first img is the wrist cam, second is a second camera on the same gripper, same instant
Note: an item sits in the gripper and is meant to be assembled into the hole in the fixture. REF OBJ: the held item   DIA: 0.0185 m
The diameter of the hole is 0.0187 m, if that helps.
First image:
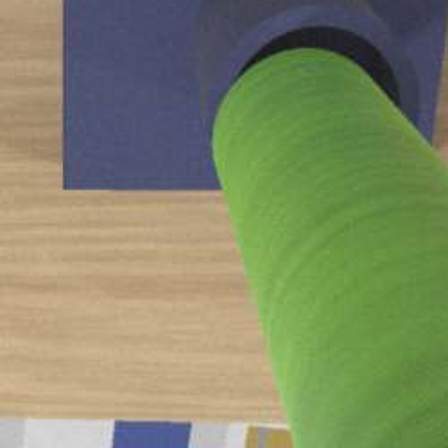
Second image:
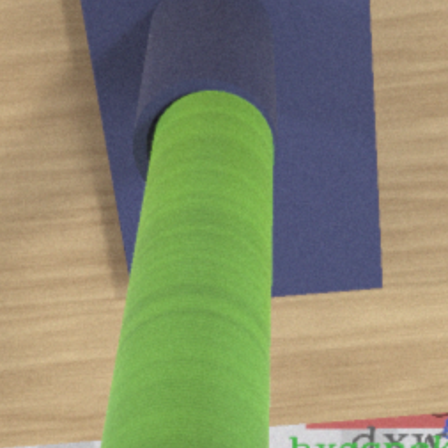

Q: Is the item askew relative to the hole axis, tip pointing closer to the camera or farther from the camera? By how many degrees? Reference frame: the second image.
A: Closer, 1 degree
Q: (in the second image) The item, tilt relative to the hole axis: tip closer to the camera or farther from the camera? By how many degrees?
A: Closer, 1 degree
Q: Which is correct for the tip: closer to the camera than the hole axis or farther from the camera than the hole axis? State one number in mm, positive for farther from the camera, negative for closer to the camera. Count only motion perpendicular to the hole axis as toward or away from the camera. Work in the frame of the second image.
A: -1.8
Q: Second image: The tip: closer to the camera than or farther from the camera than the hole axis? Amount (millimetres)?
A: Closer, 1.8 mm
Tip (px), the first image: (299, 138)
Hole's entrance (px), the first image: (311, 116)
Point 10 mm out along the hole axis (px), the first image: (322, 138)
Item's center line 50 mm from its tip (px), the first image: (381, 292)
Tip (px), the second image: (213, 146)
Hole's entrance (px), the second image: (205, 148)
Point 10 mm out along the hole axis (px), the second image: (203, 177)
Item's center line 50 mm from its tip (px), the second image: (196, 329)
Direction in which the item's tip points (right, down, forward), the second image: [-0.01, -0.60, 0.80]
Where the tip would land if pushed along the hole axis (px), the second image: (214, 137)
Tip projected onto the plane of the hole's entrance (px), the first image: (296, 130)
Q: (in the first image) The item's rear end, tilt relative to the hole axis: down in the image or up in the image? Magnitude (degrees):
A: Up, 1 degree
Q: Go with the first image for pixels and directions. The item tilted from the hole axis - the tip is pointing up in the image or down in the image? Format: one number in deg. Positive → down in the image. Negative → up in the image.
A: 1
